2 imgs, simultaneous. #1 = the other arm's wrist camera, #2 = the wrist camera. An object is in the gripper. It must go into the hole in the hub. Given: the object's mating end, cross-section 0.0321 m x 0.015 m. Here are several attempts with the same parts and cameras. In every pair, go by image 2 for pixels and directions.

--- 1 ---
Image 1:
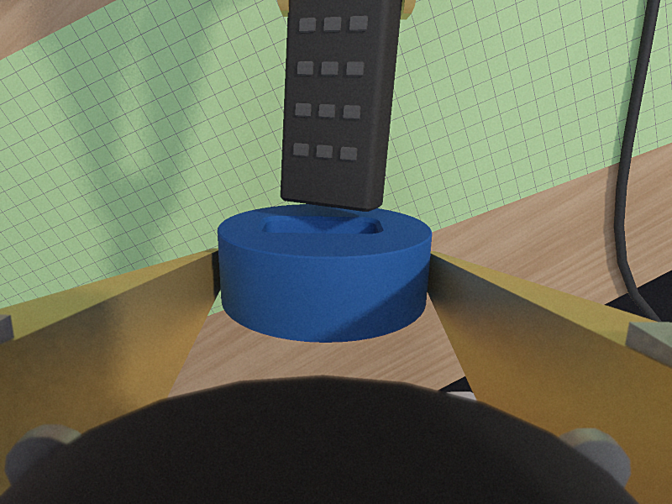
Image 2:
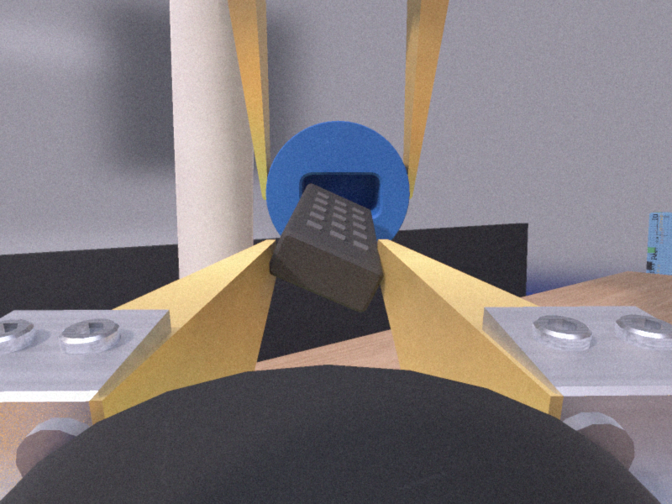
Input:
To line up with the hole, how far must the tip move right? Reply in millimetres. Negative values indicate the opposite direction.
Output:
+3.3

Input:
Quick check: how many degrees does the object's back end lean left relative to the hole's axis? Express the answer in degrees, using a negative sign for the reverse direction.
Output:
+3

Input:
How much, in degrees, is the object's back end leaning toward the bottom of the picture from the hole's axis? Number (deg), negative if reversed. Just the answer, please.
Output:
+3

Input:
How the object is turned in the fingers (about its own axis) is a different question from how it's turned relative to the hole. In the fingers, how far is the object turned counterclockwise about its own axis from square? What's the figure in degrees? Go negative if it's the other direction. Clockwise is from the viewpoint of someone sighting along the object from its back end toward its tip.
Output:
-24

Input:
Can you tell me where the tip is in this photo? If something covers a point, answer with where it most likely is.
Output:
(334, 210)

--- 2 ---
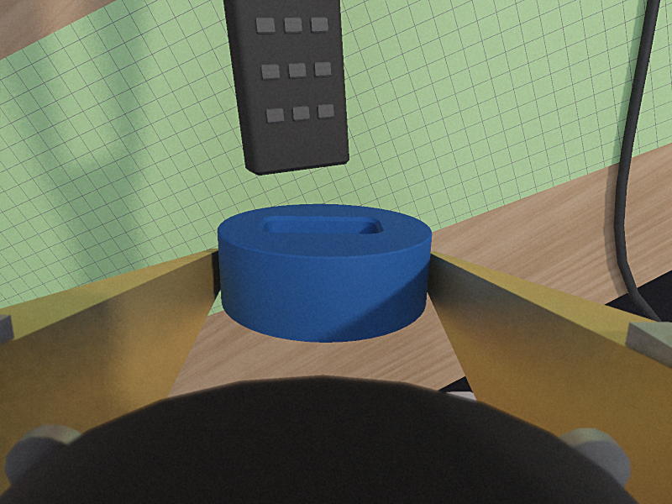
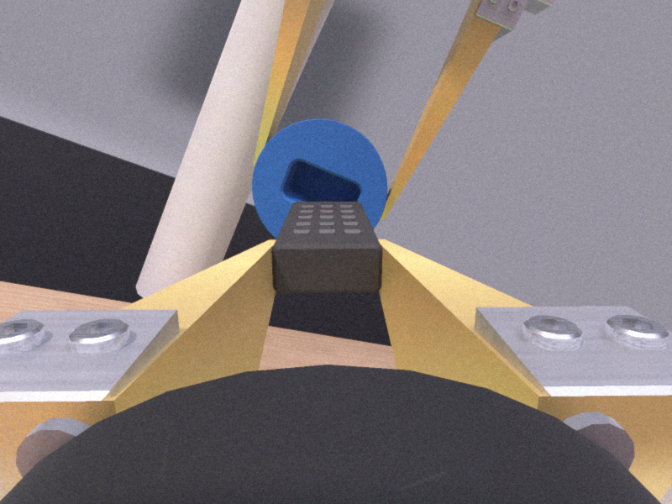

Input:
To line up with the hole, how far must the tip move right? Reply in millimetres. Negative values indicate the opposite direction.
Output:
-4.3

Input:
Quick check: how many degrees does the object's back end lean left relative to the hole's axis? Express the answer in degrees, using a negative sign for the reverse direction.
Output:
-5

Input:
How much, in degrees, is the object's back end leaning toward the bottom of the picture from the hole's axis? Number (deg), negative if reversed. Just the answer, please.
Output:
+1

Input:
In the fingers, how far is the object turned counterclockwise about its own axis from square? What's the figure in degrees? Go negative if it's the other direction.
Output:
0

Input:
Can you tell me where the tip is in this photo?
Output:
(326, 217)

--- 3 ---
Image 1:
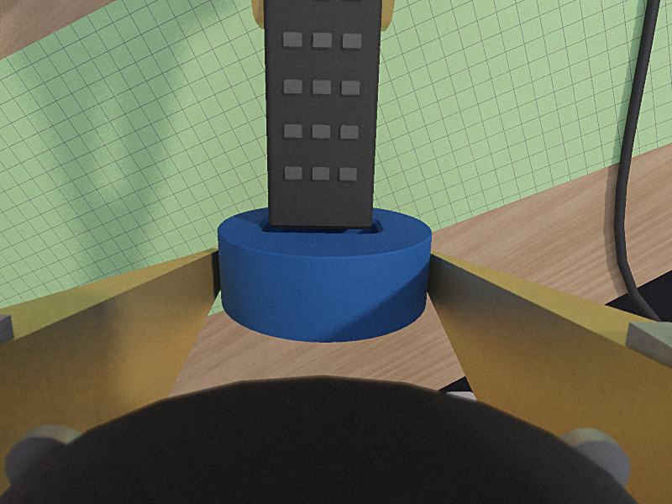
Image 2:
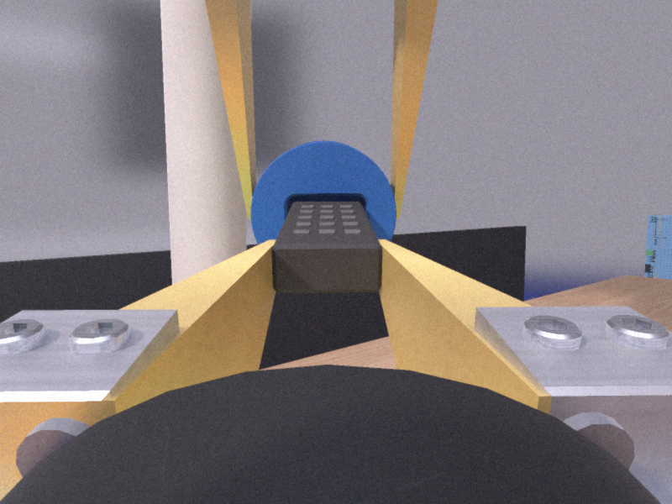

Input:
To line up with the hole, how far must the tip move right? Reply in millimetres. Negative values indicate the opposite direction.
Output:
0.0

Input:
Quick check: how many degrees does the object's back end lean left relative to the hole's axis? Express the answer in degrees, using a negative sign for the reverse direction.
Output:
0

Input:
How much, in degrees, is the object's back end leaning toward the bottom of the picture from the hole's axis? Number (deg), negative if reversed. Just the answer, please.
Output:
0

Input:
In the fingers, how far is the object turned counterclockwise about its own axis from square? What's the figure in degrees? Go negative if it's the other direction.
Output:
0

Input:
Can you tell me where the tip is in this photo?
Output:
(326, 217)

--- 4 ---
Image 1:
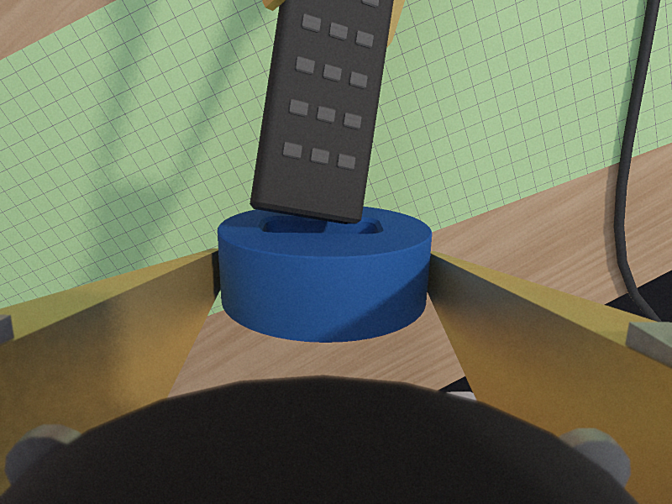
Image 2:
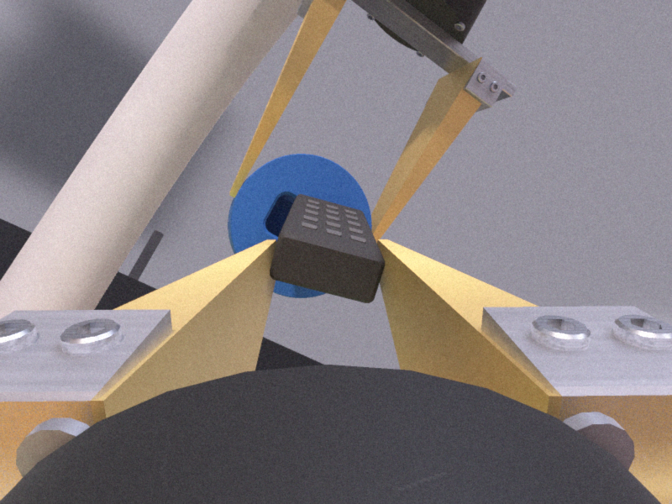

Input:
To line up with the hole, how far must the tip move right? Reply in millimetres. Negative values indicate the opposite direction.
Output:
-8.4

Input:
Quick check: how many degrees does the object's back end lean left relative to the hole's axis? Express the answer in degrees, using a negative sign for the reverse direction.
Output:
+15

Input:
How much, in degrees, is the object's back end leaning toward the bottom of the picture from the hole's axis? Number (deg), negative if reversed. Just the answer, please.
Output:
+11

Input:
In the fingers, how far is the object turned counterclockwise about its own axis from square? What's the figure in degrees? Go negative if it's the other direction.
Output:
-16

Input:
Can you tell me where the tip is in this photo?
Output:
(326, 217)

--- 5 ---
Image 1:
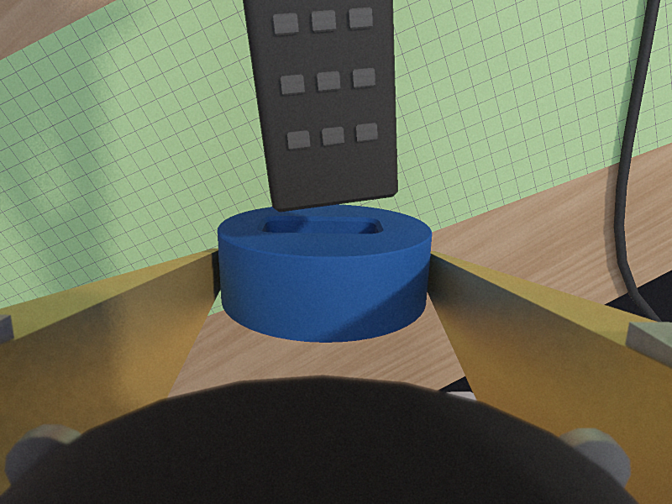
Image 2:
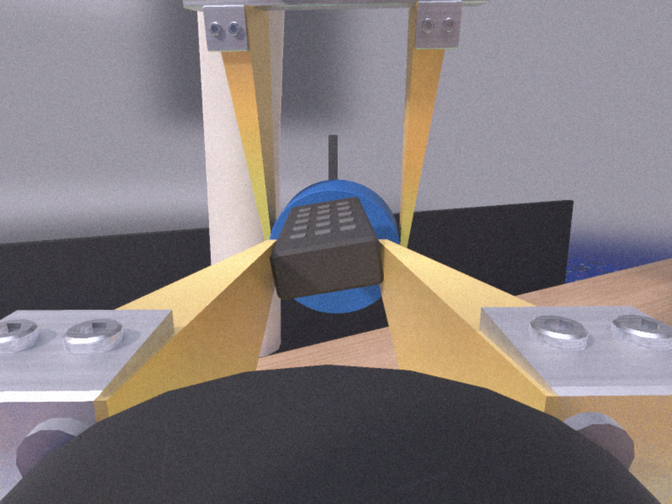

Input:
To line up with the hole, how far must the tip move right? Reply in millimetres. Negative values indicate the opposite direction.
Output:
+9.5

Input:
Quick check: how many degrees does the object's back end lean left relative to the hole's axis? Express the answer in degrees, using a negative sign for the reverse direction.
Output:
-4

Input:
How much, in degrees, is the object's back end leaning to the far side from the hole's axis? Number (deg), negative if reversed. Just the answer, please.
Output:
-7

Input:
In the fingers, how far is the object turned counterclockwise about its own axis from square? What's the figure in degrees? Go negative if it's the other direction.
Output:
+9

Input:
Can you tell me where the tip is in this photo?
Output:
(327, 217)

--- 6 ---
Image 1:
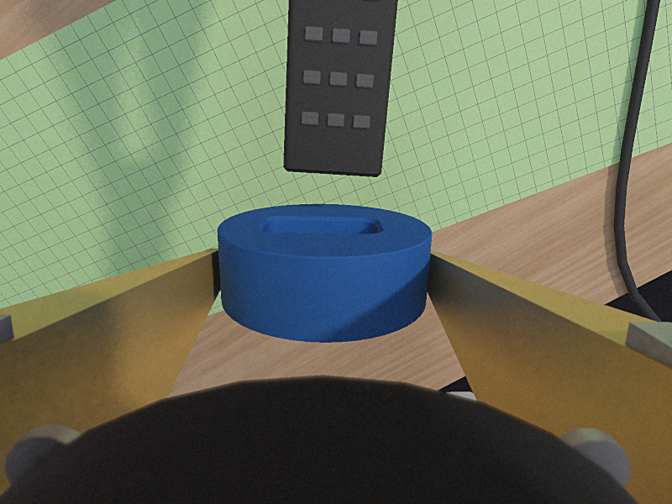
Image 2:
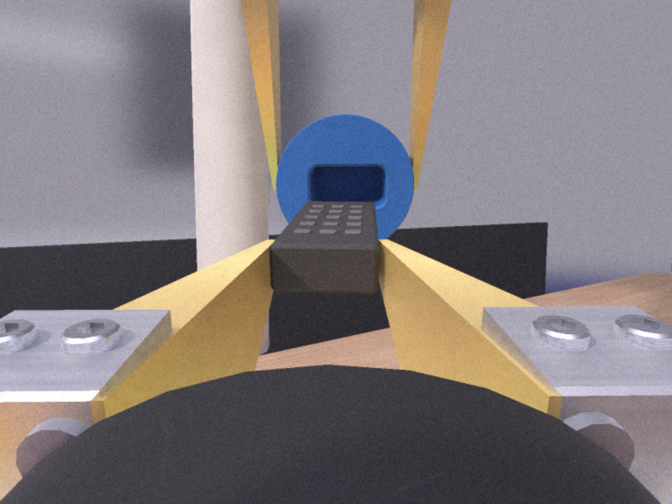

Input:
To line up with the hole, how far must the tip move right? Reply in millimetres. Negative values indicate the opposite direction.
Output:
+3.5

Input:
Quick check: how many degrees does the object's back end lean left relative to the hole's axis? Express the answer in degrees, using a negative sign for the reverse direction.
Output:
+3

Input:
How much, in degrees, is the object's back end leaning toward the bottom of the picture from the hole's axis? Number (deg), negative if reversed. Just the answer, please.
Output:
0

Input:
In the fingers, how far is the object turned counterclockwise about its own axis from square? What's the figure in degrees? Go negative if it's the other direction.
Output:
0

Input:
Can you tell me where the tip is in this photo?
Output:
(340, 217)
